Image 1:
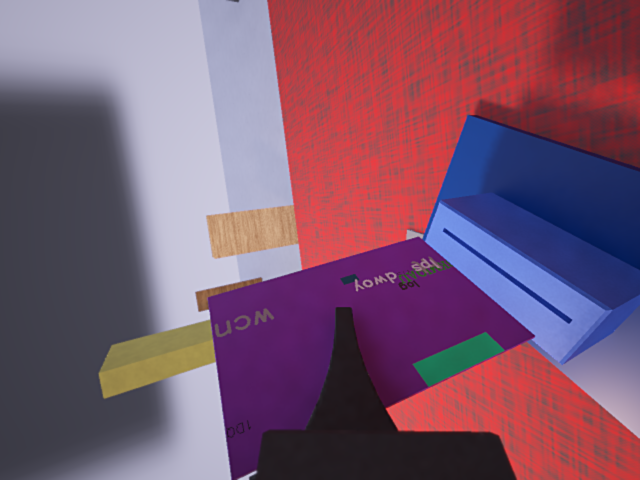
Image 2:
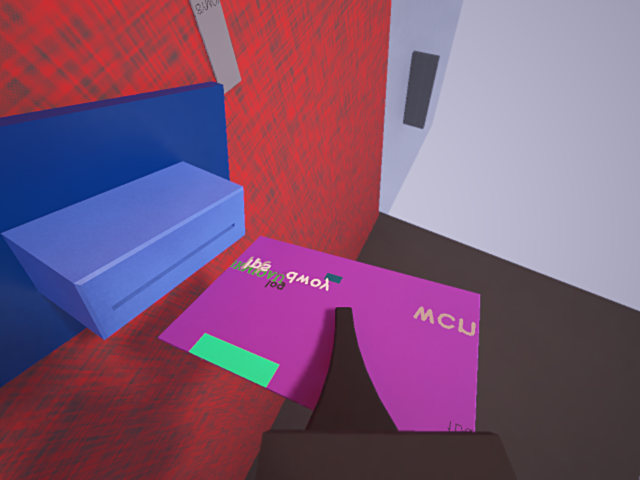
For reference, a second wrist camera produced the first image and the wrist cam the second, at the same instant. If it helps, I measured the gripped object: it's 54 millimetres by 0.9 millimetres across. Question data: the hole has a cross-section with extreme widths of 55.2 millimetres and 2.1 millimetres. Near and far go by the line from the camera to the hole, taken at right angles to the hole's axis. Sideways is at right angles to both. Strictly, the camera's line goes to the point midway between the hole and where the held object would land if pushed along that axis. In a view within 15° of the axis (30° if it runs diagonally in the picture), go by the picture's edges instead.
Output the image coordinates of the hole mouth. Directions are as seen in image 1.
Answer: (496, 267)
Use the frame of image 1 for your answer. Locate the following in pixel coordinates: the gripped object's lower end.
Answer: (466, 277)
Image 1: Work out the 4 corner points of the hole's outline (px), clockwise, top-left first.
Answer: (444, 227), (571, 319), (568, 323), (443, 231)
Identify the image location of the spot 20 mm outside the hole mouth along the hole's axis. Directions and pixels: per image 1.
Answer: (459, 279)
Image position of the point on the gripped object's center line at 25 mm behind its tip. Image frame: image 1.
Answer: (407, 298)
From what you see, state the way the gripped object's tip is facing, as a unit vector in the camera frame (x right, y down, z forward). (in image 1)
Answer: [0.92, -0.23, 0.31]
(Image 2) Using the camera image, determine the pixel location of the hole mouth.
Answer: (184, 259)
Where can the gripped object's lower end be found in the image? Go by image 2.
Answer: (218, 278)
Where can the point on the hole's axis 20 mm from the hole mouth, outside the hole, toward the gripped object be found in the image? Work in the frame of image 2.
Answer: (225, 282)
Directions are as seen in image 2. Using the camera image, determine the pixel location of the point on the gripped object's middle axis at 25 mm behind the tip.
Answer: (278, 298)
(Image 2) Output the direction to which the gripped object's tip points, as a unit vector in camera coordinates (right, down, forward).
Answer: [-0.91, -0.22, 0.34]
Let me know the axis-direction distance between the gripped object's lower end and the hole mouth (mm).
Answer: 17
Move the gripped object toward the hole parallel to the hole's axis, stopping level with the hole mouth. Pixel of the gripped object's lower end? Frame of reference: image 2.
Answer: (184, 259)
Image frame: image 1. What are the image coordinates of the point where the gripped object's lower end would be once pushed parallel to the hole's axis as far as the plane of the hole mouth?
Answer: (496, 267)
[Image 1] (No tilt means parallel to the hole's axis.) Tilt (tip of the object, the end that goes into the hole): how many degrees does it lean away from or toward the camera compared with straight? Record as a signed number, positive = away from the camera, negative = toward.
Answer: -9°
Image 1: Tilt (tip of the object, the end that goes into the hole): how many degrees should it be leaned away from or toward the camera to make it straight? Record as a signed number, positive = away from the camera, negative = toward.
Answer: 9°
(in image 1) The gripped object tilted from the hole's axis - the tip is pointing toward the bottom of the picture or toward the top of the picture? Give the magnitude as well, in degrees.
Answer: 2° up
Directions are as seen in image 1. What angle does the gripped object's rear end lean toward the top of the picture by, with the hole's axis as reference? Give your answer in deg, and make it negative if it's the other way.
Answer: -2
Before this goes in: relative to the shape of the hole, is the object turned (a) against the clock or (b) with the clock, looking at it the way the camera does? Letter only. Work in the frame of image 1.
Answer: a
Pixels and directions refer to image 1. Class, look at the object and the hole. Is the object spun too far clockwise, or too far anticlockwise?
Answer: anticlockwise
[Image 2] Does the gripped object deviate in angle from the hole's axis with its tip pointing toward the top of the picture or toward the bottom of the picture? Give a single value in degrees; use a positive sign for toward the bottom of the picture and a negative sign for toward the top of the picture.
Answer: 8
